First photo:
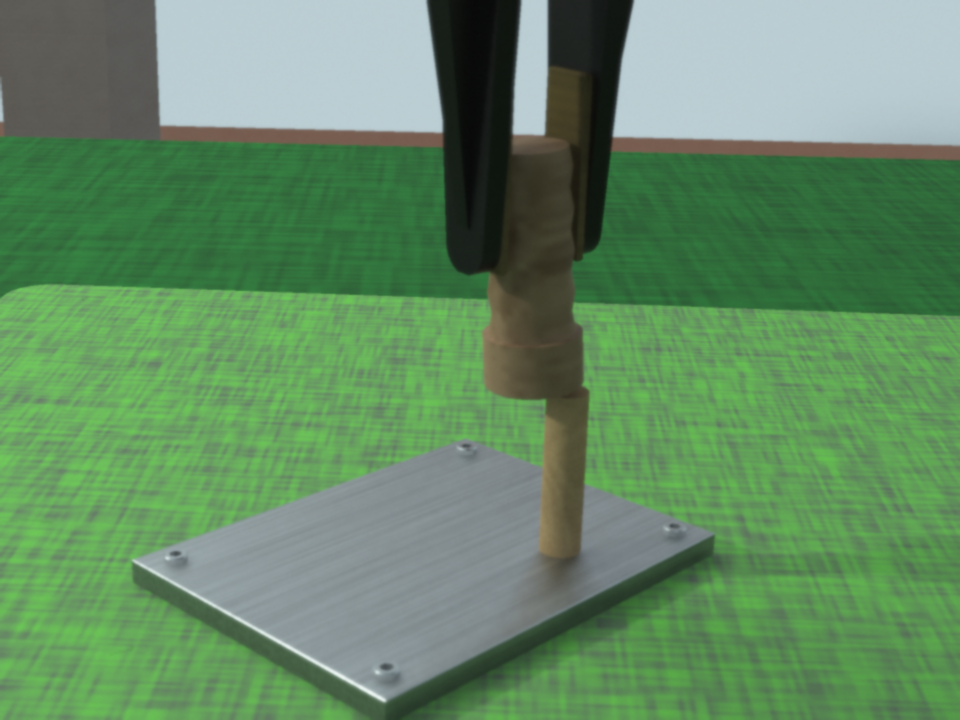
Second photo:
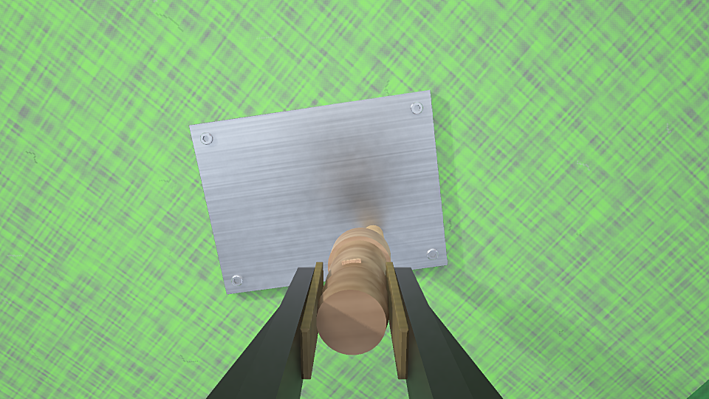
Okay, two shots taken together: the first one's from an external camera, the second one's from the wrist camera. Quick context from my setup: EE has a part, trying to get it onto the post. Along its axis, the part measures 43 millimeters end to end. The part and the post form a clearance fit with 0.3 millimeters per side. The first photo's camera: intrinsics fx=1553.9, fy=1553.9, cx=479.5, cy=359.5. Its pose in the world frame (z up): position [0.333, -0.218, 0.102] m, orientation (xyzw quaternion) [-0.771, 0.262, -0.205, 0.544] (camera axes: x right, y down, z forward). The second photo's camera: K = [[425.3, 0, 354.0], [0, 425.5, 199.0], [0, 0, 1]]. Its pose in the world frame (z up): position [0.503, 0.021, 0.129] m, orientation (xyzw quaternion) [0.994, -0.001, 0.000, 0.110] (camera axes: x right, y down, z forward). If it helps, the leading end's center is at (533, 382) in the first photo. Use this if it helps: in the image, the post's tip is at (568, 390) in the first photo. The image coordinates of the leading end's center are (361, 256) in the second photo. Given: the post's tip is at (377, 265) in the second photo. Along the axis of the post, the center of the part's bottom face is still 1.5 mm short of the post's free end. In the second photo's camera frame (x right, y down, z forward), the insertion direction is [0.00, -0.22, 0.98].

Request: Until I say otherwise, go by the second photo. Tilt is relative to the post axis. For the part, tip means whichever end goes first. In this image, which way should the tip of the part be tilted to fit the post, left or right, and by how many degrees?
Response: Left, 3 degrees

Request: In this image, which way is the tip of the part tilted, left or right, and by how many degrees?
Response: Right, 3 degrees

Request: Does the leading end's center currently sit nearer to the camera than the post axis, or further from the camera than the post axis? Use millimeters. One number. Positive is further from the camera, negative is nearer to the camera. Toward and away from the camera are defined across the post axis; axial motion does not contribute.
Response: -4.1

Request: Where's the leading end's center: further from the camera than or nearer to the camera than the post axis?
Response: nearer

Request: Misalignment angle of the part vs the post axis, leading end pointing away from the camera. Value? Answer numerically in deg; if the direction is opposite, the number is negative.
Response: 2
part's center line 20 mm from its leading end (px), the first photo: (530, 274)
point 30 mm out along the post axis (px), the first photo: (576, 226)
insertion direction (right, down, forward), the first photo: [-0.03, 0.95, 0.32]
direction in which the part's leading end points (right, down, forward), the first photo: [0.04, 0.94, 0.34]
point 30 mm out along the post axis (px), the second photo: (384, 312)
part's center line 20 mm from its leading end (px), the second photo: (357, 281)
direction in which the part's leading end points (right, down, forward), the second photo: [0.06, -0.18, 0.98]
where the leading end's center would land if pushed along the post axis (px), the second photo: (361, 254)
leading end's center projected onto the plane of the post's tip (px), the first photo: (533, 390)
